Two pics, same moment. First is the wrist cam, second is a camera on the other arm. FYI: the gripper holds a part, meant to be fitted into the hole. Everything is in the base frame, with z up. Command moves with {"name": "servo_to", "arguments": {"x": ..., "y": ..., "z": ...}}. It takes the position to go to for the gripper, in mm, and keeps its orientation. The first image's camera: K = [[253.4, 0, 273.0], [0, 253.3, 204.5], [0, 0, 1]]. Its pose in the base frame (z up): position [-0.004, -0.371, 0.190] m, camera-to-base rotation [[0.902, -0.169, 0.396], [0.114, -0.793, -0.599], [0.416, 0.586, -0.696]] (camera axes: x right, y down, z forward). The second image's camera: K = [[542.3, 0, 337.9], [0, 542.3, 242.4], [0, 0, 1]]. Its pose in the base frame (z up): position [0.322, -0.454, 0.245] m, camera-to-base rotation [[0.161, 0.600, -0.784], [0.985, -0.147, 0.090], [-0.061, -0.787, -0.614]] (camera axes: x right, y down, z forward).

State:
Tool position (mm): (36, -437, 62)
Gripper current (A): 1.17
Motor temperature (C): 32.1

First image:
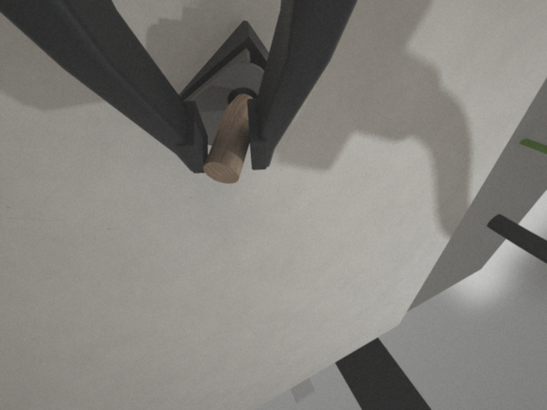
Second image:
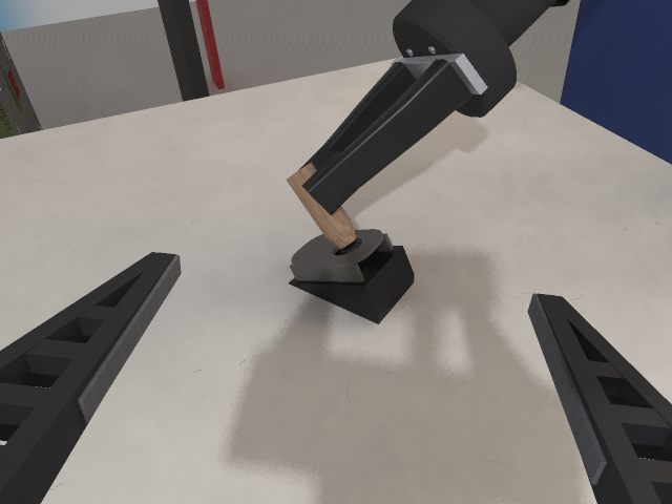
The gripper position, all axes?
(36, -437, 62)
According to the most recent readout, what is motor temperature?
32.1 C
